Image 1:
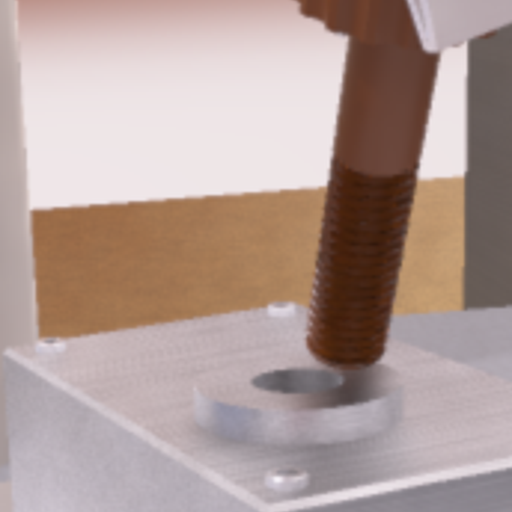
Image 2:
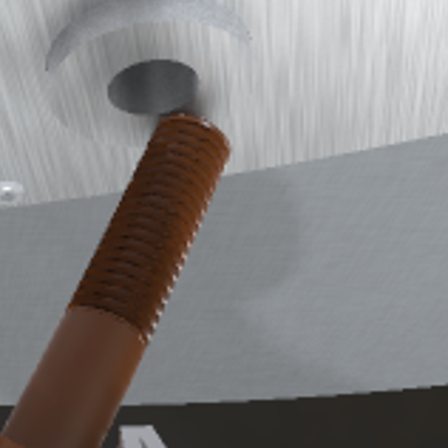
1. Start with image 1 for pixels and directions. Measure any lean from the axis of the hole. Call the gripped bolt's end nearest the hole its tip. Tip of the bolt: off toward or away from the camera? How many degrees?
Away, 26.6°
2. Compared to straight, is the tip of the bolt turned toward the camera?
No
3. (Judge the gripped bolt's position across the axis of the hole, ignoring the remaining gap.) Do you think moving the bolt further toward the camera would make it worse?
No
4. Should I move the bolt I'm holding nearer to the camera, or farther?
I should move it nearer.
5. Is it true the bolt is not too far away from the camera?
No
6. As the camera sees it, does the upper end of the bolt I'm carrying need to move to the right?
No
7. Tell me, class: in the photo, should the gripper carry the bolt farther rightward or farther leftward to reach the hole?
It should carry it farther leftward.
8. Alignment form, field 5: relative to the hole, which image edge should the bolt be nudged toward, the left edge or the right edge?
Left edge
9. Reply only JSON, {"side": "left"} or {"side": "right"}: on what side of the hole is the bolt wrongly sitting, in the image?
{"side": "right"}
